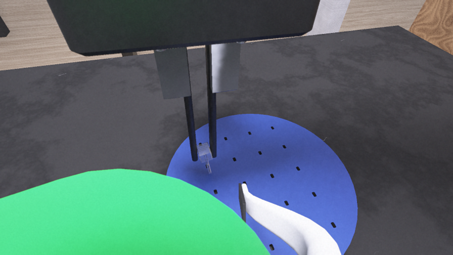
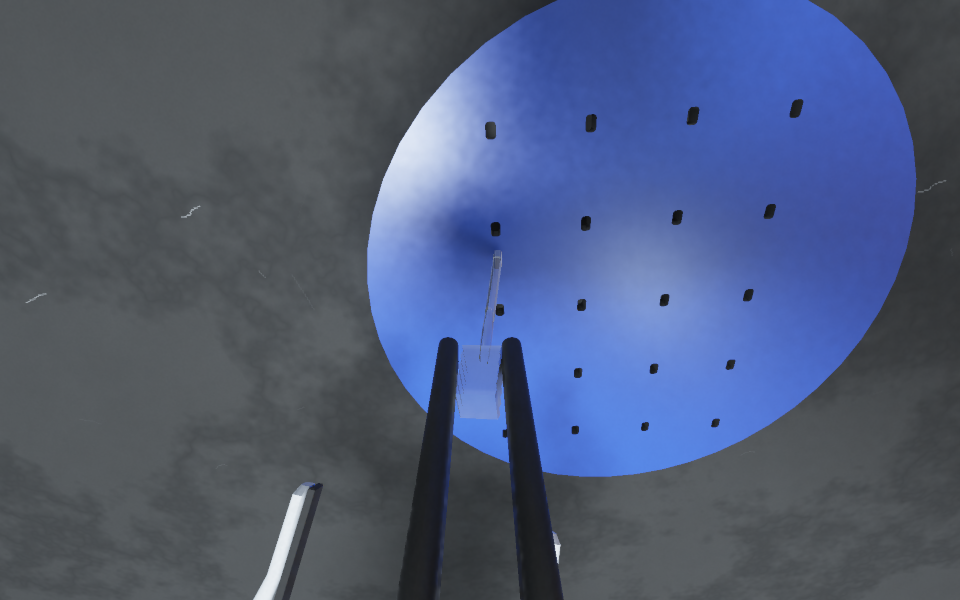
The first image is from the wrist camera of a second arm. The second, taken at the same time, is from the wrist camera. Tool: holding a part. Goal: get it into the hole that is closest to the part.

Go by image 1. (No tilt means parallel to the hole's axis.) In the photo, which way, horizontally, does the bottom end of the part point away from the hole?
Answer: Right
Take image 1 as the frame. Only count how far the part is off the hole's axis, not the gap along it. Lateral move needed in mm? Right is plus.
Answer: -2.0 mm
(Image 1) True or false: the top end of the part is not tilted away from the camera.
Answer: True
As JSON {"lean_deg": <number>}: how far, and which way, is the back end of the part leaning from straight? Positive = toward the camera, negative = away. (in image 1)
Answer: {"lean_deg": 16}
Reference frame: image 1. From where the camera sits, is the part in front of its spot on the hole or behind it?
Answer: in front
